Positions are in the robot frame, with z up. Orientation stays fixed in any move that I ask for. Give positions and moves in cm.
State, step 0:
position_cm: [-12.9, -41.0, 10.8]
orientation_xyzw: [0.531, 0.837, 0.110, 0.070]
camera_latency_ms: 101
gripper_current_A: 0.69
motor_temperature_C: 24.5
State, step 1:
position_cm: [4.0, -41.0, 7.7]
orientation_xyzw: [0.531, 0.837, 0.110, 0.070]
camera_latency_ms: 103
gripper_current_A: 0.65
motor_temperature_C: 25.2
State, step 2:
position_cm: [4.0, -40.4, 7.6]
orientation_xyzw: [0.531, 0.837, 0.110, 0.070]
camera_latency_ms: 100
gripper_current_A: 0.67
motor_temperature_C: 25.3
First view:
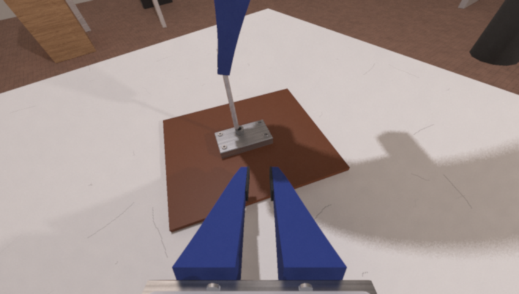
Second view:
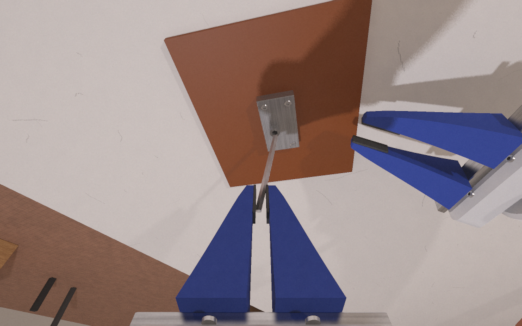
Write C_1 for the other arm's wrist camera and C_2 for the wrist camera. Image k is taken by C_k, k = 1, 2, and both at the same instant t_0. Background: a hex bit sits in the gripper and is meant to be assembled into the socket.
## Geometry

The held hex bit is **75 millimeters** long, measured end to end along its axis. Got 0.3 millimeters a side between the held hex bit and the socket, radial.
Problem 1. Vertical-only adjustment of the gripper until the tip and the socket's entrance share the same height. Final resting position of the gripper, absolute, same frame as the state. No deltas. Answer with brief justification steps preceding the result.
Now at [4.0, -40.4, 7.6]
Move by [0.0, 0.0, -0.2]
x: 4.0 + 0.0 = 4.0
y: -40.4 + 0.0 = -40.4
z: 7.6 - 0.2 = 7.4
Final answer: [4.0, -40.4, 7.4]
